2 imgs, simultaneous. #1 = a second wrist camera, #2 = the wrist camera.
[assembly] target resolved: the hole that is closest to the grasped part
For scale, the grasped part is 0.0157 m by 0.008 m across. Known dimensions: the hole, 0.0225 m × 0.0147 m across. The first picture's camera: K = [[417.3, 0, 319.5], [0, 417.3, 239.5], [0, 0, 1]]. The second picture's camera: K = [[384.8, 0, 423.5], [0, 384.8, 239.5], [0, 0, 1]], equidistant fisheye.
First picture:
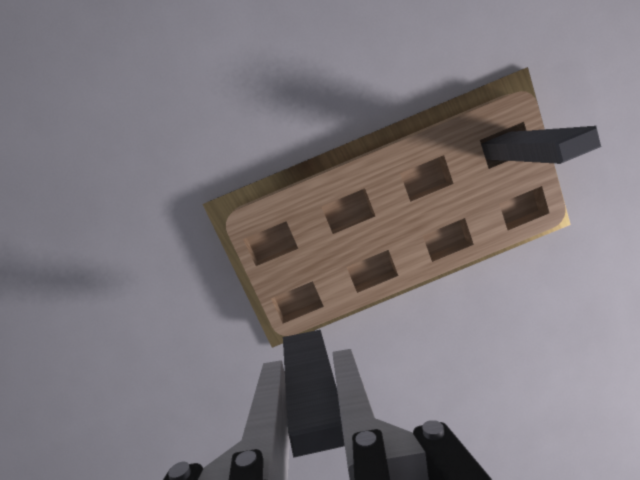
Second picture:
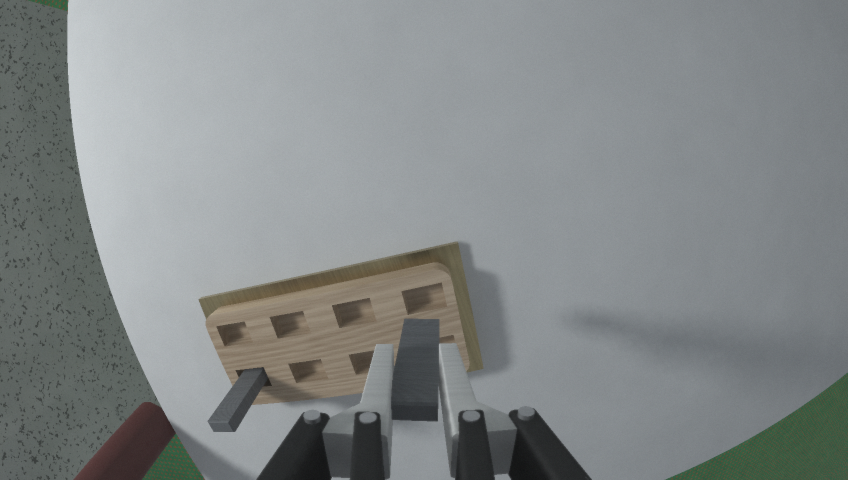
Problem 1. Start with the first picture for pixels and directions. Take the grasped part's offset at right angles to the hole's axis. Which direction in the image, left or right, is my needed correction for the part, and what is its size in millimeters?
Left, 1.6 mm
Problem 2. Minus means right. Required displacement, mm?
1.6 mm
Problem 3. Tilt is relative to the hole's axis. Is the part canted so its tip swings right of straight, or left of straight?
Left
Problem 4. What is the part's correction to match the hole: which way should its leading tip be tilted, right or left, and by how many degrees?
Right, 2 degrees
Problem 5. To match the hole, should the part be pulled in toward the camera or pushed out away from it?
Pulled in
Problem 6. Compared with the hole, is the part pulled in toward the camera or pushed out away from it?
Pushed out
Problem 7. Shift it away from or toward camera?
Toward
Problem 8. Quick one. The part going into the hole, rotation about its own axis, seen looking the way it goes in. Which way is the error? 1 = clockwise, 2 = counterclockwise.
1
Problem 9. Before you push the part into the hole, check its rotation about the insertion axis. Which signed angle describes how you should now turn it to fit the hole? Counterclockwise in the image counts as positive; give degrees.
+13°
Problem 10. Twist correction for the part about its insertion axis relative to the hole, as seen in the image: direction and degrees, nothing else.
counterclockwise 13°
